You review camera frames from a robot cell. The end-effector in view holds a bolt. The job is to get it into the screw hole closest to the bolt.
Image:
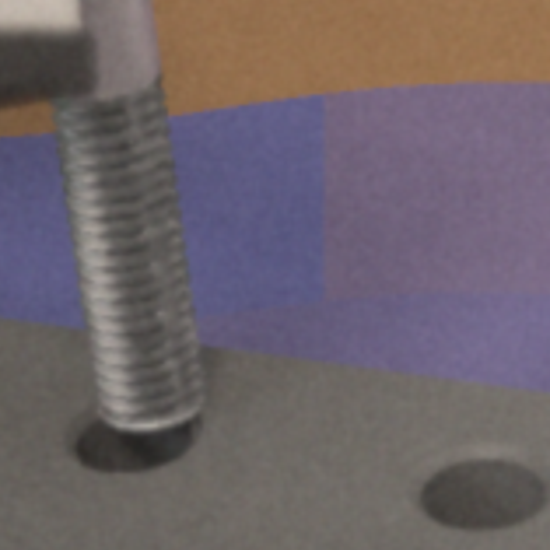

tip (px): [152, 405]
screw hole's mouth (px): [133, 432]
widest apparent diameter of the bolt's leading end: 107 px
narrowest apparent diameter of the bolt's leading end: 53 px
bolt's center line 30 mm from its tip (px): [95, 15]
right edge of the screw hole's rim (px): [191, 423]
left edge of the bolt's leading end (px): [98, 413]
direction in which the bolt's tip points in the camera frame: [0.14, 0.88, 0.45]
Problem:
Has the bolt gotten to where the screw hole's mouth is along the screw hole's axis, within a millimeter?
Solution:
yes
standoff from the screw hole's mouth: 0.4 mm
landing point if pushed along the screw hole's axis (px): [152, 410]
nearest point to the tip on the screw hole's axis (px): [132, 427]
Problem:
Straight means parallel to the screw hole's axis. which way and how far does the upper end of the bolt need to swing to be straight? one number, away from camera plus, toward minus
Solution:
-4°
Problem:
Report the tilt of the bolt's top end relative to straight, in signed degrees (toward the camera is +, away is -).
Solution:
-4°
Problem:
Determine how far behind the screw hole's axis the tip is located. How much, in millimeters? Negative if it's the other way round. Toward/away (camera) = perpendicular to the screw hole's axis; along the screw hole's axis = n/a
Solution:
+2.4
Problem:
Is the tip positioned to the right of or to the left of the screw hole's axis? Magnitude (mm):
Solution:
right, 1.6 mm
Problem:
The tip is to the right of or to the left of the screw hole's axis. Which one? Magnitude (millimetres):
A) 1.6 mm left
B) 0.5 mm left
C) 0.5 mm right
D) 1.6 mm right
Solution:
D
